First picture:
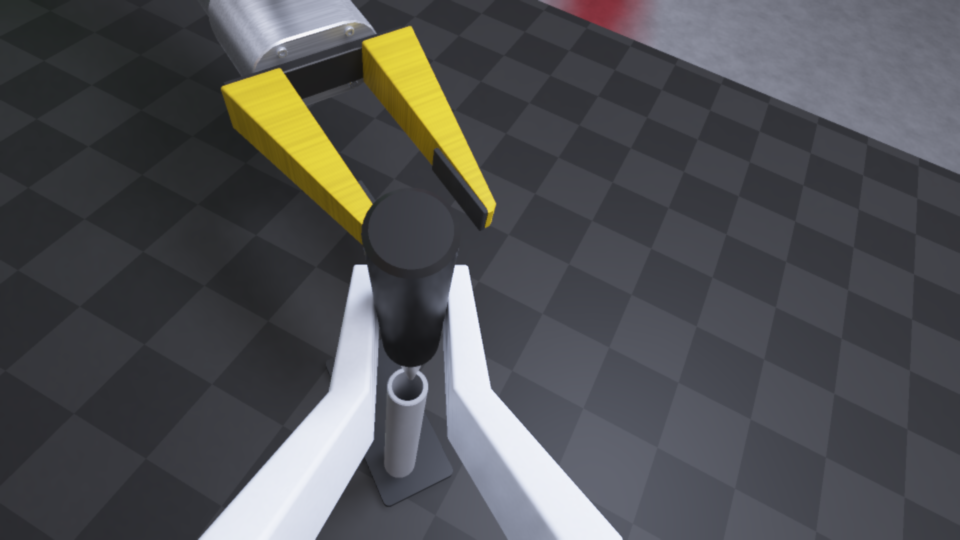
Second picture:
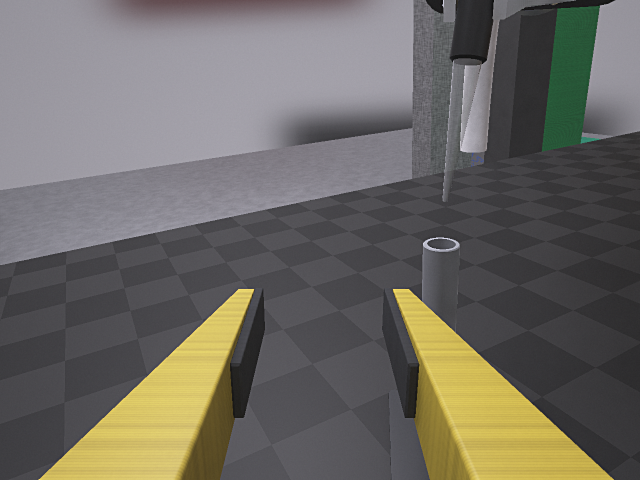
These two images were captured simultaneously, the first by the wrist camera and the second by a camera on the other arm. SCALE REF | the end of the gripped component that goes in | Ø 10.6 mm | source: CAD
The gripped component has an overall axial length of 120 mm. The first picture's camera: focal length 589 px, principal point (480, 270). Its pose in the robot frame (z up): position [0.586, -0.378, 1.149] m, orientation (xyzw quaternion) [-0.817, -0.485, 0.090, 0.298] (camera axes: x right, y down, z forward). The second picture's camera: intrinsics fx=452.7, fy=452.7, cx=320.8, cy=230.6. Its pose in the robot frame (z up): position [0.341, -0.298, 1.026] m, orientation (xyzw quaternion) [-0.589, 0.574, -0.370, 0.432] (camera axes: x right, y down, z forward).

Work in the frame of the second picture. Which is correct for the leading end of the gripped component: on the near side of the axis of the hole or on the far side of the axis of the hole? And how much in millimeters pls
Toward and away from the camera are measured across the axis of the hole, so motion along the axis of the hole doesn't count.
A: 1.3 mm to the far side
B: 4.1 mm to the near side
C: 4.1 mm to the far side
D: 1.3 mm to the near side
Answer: C
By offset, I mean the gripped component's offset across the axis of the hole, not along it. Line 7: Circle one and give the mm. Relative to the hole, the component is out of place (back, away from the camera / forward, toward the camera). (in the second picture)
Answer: Back, away from the camera, 4.1 mm
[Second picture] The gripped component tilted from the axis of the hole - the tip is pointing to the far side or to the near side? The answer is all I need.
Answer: Near side
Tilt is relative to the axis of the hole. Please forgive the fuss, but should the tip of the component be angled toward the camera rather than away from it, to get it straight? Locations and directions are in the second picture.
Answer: No
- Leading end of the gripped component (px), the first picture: (411, 376)
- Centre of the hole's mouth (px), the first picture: (407, 386)
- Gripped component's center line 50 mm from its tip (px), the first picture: (411, 343)
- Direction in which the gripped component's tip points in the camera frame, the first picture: [-0.11, 0.34, 0.94]
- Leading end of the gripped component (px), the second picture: (445, 201)
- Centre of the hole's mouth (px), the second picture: (441, 243)
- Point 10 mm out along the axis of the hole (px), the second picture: (442, 220)
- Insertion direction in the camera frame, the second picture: [0.06, 0.93, 0.35]
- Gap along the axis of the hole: 16.5 mm
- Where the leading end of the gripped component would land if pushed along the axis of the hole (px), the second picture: (443, 240)
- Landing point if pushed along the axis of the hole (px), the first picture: (408, 396)
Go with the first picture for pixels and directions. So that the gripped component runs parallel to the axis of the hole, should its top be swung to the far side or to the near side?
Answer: Far side
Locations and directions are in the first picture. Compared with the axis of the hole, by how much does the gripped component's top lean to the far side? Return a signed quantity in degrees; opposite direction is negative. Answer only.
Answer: -15.6
